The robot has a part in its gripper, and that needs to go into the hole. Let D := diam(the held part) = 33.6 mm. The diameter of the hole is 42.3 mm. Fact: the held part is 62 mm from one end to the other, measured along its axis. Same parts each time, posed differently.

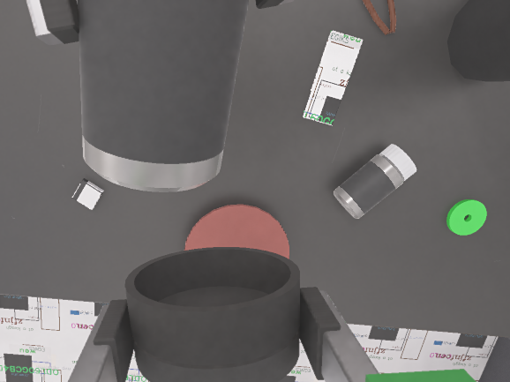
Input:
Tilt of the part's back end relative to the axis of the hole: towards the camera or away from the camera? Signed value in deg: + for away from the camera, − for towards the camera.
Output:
-16.7
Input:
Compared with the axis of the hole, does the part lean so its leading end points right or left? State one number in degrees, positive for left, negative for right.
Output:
10.6
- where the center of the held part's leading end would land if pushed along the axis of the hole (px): (165, 276)
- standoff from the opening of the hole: 30.0 mm

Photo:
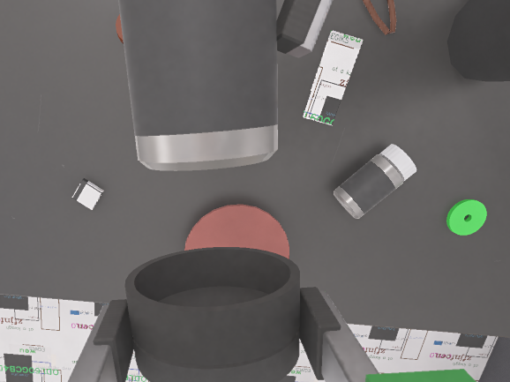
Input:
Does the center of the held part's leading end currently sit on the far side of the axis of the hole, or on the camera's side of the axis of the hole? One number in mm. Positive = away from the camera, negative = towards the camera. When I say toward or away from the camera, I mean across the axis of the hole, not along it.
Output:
-2.6
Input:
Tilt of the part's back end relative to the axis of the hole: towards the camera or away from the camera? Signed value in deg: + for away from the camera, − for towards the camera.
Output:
-0.2
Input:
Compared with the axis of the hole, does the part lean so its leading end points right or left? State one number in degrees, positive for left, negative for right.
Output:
0.0
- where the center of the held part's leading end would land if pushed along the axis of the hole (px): (215, 276)
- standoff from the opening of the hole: 30.0 mm

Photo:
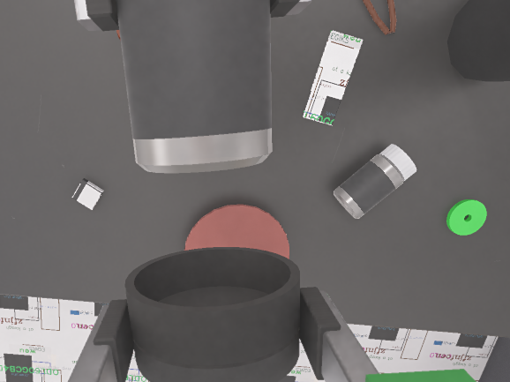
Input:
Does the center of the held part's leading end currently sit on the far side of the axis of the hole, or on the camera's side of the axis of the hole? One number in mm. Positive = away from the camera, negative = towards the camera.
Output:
0.0
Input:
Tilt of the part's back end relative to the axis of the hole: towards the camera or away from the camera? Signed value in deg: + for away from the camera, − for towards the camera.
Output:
0.0
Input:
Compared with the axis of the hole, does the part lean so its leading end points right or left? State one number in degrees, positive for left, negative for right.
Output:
0.0
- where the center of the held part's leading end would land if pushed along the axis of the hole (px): (211, 273)
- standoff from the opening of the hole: 29.2 mm

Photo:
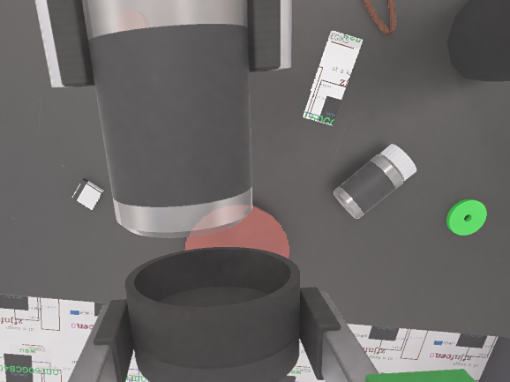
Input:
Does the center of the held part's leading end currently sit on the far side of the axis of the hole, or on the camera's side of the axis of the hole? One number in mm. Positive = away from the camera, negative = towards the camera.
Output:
-4.5
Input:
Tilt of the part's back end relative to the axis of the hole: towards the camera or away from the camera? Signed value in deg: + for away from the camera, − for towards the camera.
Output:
-3.2
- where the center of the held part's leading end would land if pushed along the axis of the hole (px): (190, 280)
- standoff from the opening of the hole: 17.0 mm

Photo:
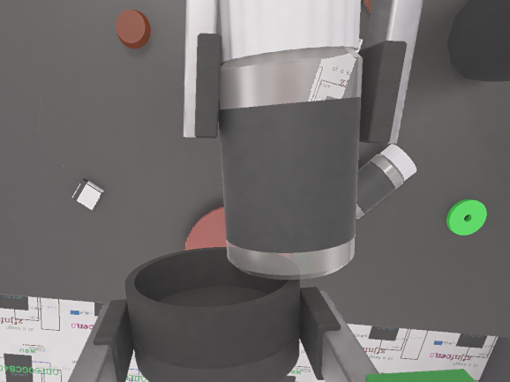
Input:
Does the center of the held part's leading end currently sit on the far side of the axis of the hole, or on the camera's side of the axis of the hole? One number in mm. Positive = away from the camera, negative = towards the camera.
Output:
4.2
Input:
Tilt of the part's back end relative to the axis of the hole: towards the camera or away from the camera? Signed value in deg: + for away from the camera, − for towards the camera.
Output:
-0.1
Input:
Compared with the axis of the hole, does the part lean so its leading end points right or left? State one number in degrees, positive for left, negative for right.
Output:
-0.5
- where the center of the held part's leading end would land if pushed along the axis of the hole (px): (288, 265)
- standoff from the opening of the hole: 1.7 mm
